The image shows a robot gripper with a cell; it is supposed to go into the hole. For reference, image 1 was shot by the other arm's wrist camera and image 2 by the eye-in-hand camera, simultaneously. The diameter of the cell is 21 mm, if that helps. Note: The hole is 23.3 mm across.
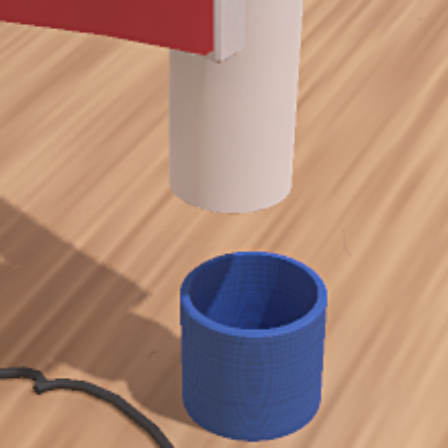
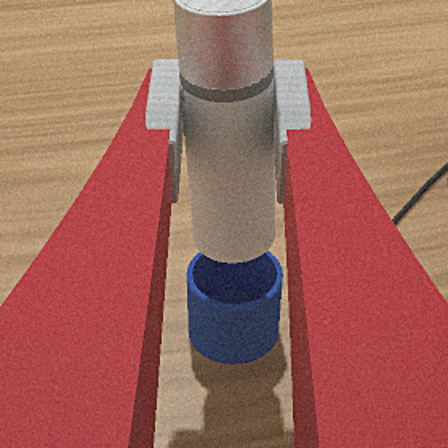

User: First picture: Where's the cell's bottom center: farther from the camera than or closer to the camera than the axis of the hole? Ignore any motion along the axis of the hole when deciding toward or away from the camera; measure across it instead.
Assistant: farther

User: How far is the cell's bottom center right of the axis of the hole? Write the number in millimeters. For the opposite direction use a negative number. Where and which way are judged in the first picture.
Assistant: -4.3

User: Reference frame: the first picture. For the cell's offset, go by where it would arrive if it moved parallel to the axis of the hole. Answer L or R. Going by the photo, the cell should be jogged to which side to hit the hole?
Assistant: R

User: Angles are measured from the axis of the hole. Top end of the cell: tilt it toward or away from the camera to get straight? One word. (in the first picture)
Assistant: toward

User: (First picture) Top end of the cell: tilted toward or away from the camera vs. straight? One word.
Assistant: away
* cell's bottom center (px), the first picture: [230, 184]
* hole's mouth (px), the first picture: [253, 290]
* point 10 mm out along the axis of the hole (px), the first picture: [254, 243]
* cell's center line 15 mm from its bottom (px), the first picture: [232, 102]
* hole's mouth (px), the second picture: [234, 272]
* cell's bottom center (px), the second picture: [234, 235]
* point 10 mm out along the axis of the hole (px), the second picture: [235, 247]
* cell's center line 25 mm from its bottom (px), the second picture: [230, 159]
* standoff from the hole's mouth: 19.6 mm
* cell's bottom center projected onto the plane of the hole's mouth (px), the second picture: [233, 287]
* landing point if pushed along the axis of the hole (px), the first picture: [229, 279]

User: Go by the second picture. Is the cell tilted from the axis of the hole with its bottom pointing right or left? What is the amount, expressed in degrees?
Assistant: 2.6° right
